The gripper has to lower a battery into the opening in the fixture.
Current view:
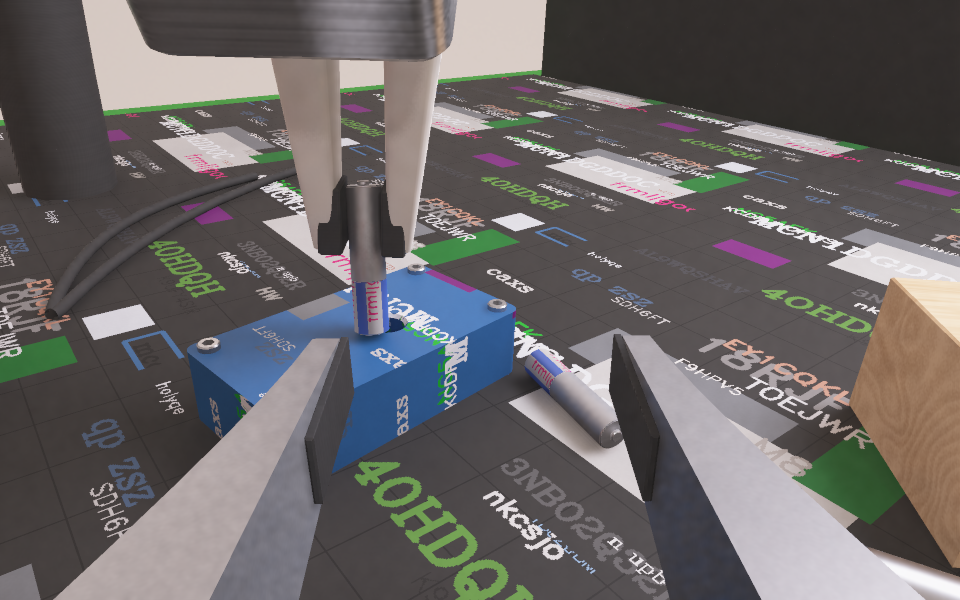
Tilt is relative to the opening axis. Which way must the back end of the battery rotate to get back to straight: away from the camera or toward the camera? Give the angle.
Toward the camera, 13°
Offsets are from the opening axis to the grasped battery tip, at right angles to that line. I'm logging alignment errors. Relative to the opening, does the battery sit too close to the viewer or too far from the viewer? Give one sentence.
It sits too close to the viewer.
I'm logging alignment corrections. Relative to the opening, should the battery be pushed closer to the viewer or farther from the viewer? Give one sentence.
It should be pushed farther from the viewer.
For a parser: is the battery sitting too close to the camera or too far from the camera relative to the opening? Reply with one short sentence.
It is too close to the camera.
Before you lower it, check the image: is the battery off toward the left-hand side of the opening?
Yes
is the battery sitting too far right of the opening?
no
